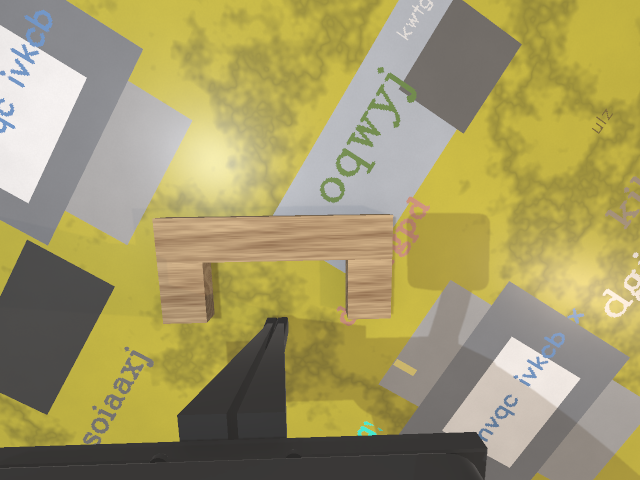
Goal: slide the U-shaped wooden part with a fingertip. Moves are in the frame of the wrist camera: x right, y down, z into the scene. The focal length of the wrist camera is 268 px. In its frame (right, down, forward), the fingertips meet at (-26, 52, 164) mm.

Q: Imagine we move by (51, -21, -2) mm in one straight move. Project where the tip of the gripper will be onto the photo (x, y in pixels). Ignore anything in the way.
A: (361, 291)

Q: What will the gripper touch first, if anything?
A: The U-shaped wooden part

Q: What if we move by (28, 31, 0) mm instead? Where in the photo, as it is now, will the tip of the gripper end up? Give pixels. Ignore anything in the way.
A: (323, 376)

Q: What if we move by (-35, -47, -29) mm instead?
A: (199, 249)

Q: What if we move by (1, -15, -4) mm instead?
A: (278, 301)
